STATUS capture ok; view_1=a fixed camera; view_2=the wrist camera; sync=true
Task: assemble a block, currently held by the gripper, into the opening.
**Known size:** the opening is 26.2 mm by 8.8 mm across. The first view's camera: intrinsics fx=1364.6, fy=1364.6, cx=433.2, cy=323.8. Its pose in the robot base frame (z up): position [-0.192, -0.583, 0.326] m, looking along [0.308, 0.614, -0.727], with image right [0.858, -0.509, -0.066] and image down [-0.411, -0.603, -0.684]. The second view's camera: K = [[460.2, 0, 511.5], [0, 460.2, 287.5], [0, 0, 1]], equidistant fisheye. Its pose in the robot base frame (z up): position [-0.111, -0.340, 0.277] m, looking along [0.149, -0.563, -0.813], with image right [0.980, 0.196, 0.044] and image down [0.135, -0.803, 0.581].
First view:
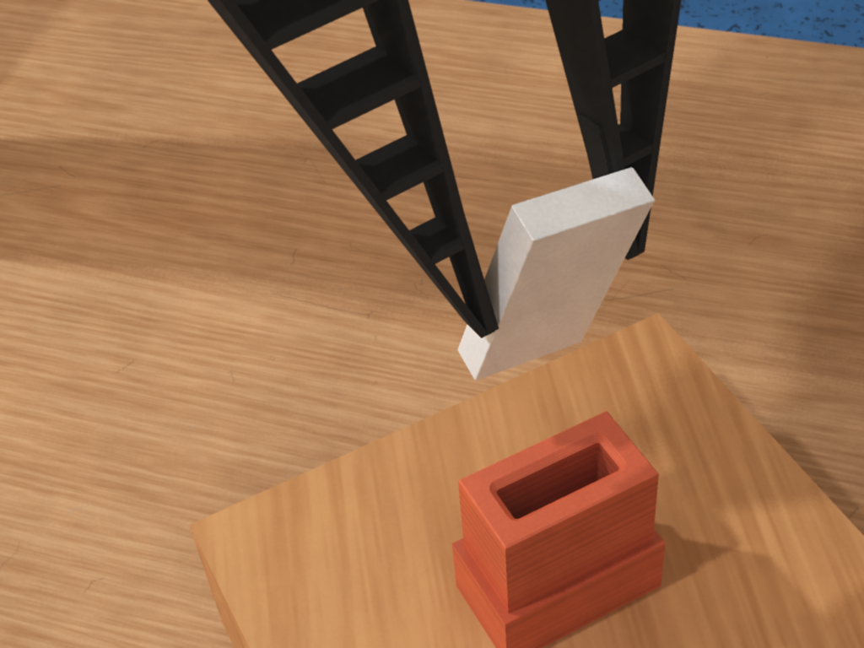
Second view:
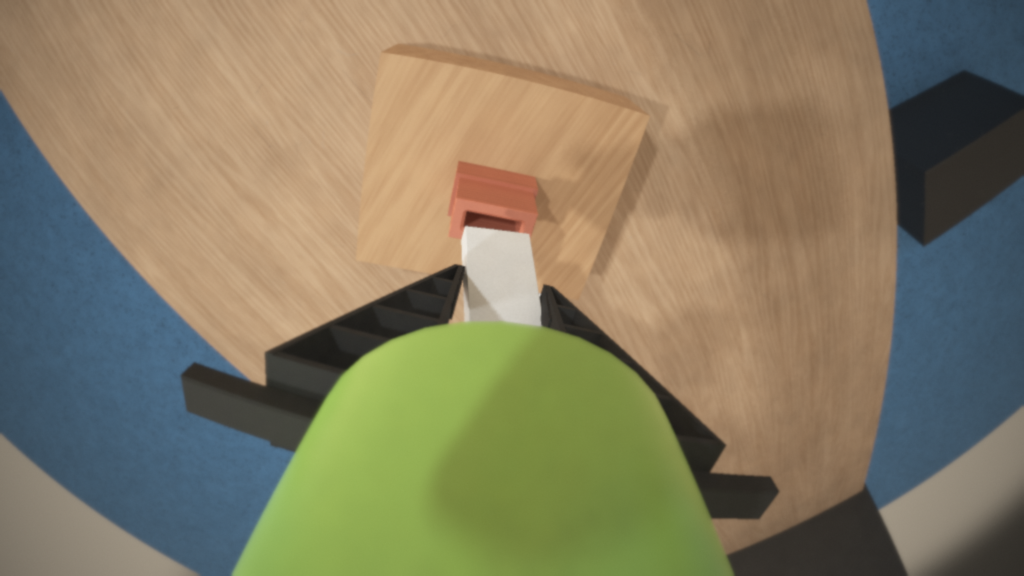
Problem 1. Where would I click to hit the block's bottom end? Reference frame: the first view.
[520, 345]
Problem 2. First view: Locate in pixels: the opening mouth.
[558, 476]
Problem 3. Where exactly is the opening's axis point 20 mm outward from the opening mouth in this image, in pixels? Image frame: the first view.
[558, 416]
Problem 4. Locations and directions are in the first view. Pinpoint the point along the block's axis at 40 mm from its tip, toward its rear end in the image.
[571, 230]
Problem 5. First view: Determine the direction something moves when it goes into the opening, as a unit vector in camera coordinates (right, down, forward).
[0.07, 0.68, 0.73]
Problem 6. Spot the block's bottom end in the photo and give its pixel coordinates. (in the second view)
[495, 236]
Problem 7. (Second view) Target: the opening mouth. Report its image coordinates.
[492, 226]
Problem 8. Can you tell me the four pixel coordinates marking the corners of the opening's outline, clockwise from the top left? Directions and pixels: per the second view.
[466, 212], [522, 223], [517, 239], [462, 228]
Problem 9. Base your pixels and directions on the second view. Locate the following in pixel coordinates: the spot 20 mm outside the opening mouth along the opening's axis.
[492, 248]
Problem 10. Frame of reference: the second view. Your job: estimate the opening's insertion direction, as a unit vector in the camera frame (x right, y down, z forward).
[-0.04, -0.58, 0.81]
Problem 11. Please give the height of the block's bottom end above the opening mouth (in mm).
31.5 mm
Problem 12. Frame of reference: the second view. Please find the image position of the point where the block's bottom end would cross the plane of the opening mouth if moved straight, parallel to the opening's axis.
[494, 202]
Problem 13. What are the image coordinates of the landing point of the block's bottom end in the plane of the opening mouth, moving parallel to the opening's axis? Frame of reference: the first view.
[523, 442]
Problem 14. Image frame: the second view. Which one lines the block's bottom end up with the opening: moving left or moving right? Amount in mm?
Left, 1.1 mm
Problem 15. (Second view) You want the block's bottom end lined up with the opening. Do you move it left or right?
Left
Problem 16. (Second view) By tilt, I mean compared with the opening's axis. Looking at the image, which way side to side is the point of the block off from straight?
Left
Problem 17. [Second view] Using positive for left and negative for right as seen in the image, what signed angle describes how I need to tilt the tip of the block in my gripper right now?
-3°
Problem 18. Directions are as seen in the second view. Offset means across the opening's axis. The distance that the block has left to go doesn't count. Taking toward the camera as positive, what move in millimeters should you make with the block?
-11.8 mm
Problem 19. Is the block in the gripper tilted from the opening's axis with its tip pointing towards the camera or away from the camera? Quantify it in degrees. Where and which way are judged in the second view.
Towards, 18 degrees
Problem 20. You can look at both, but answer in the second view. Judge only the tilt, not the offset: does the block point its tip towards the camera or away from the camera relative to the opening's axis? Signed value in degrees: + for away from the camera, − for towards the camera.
-18
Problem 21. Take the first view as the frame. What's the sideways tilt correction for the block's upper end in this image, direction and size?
Left, 14°
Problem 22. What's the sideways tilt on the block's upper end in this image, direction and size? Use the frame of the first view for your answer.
Right, 14°
